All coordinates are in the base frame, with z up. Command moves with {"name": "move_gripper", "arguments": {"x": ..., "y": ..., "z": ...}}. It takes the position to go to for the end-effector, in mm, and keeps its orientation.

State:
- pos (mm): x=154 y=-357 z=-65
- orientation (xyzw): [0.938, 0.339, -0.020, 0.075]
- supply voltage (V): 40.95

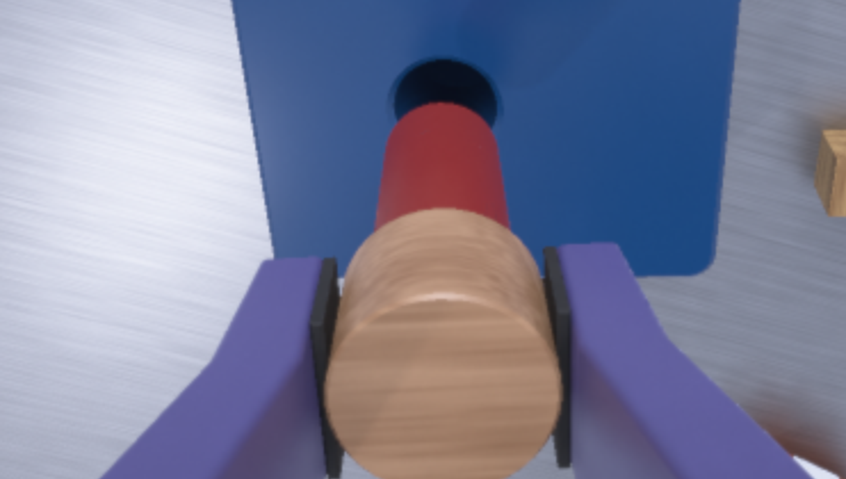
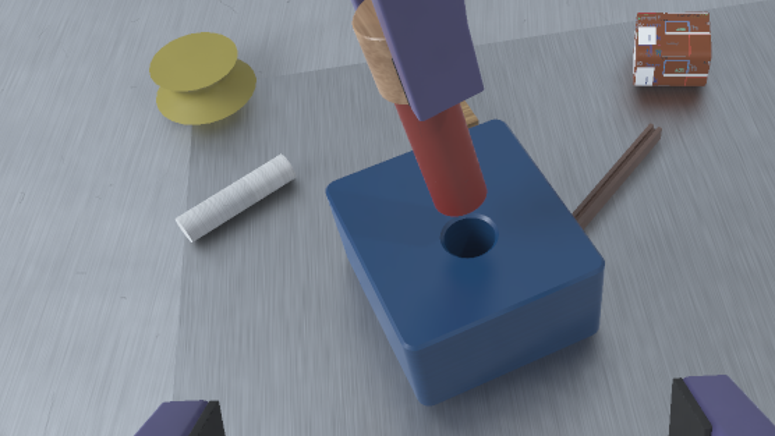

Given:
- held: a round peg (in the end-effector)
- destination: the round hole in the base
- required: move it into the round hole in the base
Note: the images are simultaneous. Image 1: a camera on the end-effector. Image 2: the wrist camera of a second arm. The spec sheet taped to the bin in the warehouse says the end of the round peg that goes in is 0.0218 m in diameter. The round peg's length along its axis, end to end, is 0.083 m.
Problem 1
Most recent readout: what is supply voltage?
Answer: 40.95 V
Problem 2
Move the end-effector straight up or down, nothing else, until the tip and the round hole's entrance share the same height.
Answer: {"name": "move_gripper", "arguments": {"x": 154, "y": -357, "z": -88}}
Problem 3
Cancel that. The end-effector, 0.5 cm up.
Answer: {"name": "move_gripper", "arguments": {"x": 154, "y": -357, "z": -60}}
